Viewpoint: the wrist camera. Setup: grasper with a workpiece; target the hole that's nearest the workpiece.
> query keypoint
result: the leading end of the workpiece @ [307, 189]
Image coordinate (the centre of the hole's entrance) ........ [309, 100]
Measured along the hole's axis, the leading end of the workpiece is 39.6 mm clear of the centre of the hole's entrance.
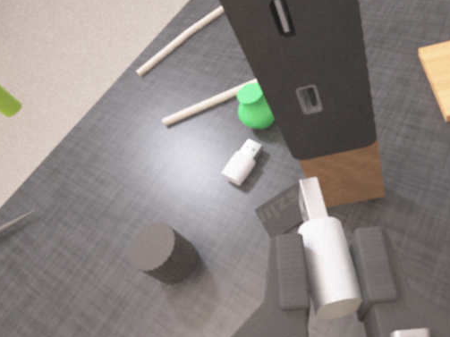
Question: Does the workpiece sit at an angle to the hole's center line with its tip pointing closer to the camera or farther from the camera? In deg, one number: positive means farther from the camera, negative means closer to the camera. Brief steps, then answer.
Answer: Tip at [307, 189]
30 mm back along its center line: [338, 307]
If it were straight, that would be at [323, 310]
The difference has a component of 0.3 px closer to the camera
At about 1.08 px/mm, that's 0.3 / 1.08 = 0.3 mm
Its tail end leans asin(0.3 / 30) = 1° that way, so its tip points farther from the camera
Answer: 1

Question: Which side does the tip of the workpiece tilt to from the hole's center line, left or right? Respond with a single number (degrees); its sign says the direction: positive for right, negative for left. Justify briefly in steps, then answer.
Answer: Tip at [307, 189]
30 mm back along its center line: [338, 307]
If it were straight, that would be at [323, 310]
The difference has a component of 14.8 px right
At about 4.56 px/mm, that's 14.8 / 4.56 = 3.2 mm
Its tail end leans asin(3.2 / 30) = 6° that way, so its tip points left
Answer: -6

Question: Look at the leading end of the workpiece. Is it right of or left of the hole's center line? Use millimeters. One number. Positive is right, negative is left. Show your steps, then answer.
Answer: Tip at [307, 189], hole at [309, 100]
Gap along the axis ≈ 39.6 mm
Pushed straight in, it lands at [293, 83]
Its miss has a component of 13.6 px left
Scale that way ≈ 2.96 px/mm
Offset = 13.6 / 2.96 = 4.6 mm
Answer: -4.6

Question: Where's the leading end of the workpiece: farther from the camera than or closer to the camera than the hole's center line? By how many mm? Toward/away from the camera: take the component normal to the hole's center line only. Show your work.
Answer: Tip at [307, 189], hole at [309, 100]
Gap along the axis ≈ 39.6 mm
Pushed straight in, it lands at [293, 83]
Its miss has a component of 19.4 px closer to the camera
Scale that way ≈ 2.0 px/mm
Offset = 19.4 / 2.0 = 9.7 mm
Answer: 9.7 mm closer

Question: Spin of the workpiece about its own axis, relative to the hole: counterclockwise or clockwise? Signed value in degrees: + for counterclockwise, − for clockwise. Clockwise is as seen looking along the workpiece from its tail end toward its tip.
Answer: -14

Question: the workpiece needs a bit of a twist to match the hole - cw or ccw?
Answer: ccw

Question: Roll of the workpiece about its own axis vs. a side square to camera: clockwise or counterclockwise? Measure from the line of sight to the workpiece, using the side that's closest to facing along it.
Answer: Clockwise
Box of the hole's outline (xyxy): [298, 86, 320, 113]
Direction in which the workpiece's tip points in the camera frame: [-0.18, -0.76, 0.62]
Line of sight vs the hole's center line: 49°
